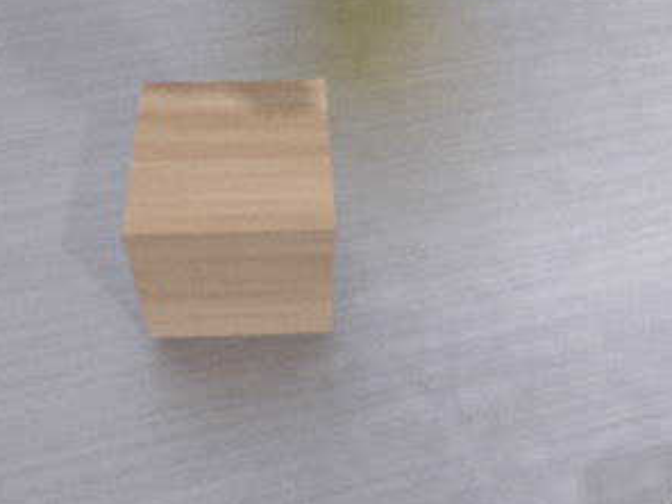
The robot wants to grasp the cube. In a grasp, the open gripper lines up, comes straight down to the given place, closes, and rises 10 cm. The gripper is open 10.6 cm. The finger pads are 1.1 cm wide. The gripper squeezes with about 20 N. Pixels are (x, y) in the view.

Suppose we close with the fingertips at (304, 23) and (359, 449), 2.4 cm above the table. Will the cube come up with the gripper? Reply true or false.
true
